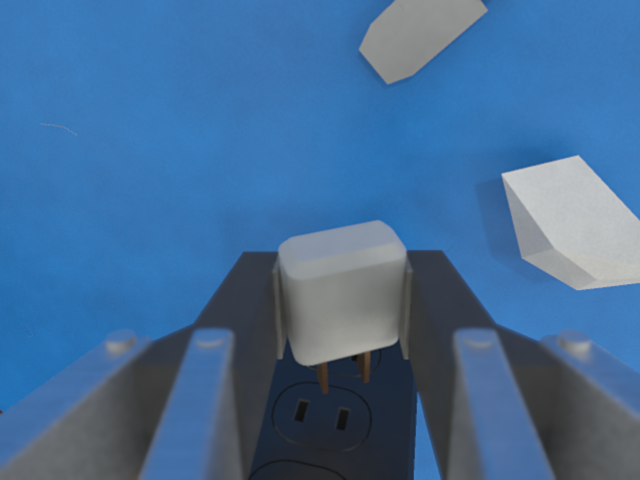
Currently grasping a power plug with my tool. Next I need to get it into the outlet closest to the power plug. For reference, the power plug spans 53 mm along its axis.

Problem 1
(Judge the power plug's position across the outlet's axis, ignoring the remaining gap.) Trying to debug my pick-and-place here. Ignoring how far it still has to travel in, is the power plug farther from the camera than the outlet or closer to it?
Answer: Farther
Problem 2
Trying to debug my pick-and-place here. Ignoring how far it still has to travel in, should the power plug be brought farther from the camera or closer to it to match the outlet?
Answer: Closer
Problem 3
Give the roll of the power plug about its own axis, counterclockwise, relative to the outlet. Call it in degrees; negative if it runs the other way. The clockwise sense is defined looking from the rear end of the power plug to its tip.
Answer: 28
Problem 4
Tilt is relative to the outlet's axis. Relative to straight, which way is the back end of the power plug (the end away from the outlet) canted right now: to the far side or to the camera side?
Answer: Camera side
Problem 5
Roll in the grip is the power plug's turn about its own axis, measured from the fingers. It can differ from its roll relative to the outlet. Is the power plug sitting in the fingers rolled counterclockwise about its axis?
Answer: yes
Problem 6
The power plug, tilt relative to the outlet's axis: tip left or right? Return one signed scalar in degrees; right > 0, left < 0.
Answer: 4
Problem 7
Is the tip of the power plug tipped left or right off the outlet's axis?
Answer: right
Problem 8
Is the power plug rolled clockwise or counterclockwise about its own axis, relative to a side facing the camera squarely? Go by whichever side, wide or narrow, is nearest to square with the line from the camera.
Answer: counterclockwise
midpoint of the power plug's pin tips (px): [342, 380]
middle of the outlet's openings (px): [321, 414]
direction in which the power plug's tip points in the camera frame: [0.03, 0.80, 0.60]
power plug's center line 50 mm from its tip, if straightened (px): [357, 235]
